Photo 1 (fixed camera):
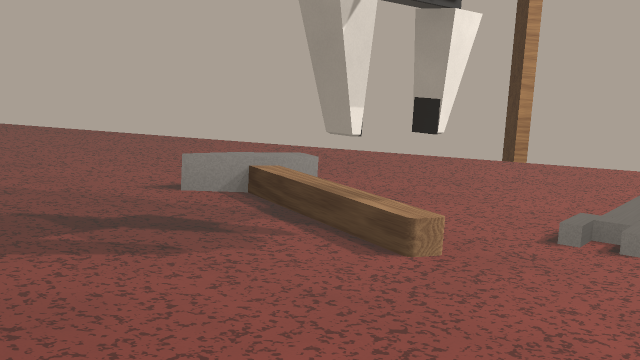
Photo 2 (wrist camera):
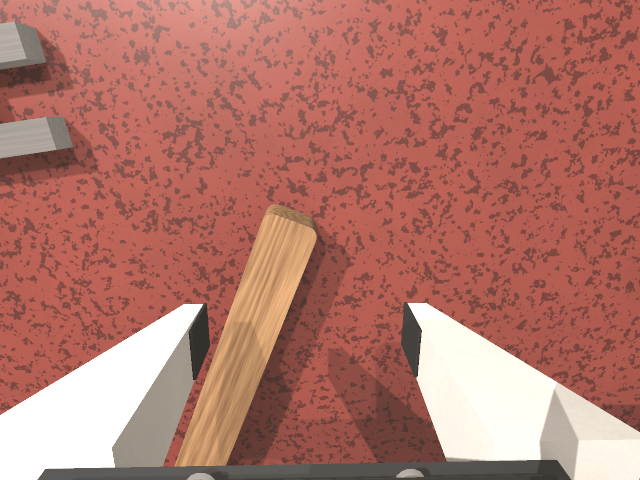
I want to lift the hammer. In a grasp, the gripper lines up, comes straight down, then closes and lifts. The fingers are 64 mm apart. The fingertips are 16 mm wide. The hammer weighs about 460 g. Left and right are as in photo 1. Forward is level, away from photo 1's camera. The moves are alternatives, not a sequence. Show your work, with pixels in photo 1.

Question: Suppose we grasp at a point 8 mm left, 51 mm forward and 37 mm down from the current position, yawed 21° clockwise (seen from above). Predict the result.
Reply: Open fingertips: (312, 191) and (409, 189)
Their height above the table: 22 mm
Way in: clear.
Between the pads: nothing. They close 2 mm short of it.
Answer: The fingers miss it, and close on air.

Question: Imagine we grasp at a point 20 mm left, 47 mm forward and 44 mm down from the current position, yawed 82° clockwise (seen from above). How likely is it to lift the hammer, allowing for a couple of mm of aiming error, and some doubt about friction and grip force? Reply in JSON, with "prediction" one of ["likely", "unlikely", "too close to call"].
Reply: Open fingertips: (293, 195) and (390, 210)
Their height above the table: 14 mm
Way in: a finger hits the hammer at (397, 201).
Answer: {"prediction": "unlikely"}

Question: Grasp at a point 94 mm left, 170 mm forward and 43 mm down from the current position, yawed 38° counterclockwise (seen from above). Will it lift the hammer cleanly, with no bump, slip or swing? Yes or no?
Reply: Open fingertips: (226, 173) and (241, 163)
Their height above the table: 15 mm
Way in: clear.
The fingers overlap it by 11 mm from their tips.
Width at the pads: 32 mm
Once gripped, the pads press on it about 10° from head-on.
Weight: about 460 g
Center of mass: (267, 174), 25 mm horizontally from the middle of where it's gripped
The pads can hold that.
Answer: Yes
